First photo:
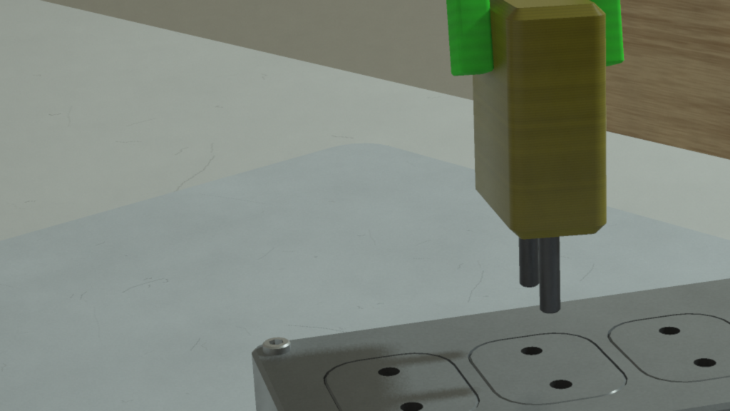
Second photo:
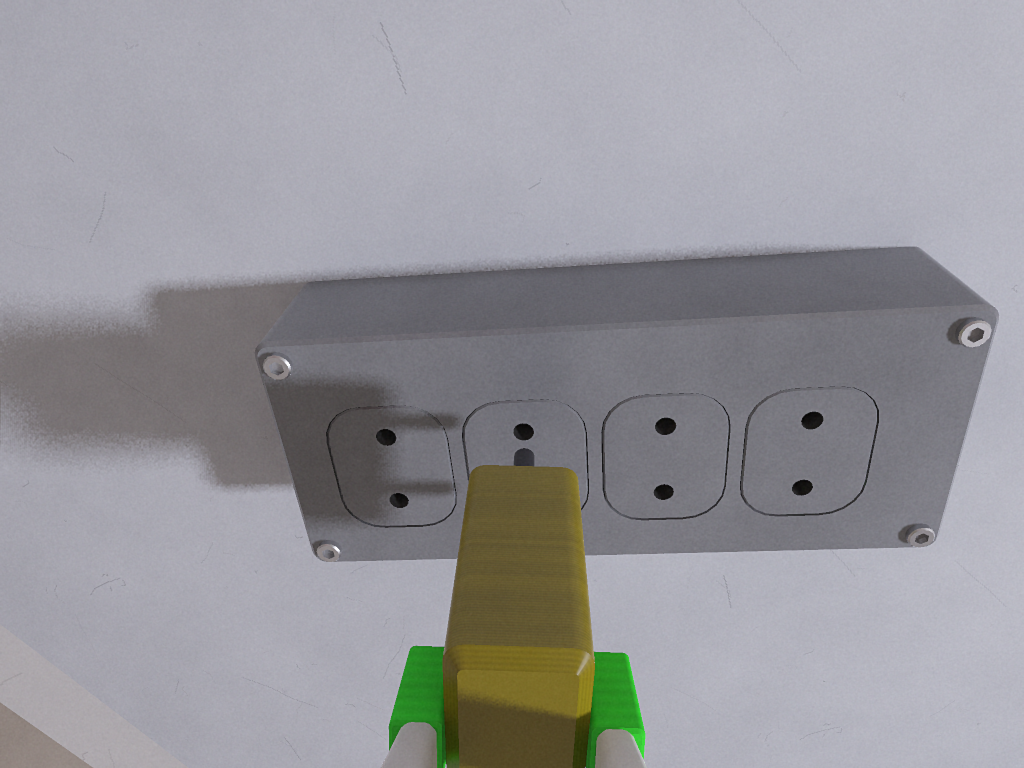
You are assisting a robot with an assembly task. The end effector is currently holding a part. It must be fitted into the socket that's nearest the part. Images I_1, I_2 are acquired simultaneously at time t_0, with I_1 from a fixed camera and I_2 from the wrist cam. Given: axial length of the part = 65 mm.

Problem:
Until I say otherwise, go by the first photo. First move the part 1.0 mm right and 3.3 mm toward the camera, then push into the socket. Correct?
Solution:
Not yet. Tilt the part's tail end 4° toward the camera, pivoting on its tip. Roll it 6° counterclockwise, as seen from its tail end. Then make that move, and push it straight in.
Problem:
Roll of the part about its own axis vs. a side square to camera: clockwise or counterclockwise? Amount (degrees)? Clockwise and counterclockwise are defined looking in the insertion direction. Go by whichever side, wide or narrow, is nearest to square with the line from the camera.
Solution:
counterclockwise, 13°
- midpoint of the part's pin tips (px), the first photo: (539, 297)
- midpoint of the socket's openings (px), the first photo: (546, 367)
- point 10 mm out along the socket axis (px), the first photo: (545, 324)
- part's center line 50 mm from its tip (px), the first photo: (535, 66)
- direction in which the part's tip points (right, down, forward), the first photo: [0.04, 0.97, 0.25]
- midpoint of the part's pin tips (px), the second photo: (523, 492)
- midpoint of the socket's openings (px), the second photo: (526, 465)
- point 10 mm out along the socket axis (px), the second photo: (525, 491)
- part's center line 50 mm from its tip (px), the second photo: (518, 677)
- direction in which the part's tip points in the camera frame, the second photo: [0.03, -0.45, 0.89]
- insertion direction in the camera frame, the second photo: [0.05, -0.51, 0.86]
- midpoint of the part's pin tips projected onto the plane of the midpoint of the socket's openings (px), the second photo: (525, 453)
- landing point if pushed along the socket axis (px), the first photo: (540, 361)
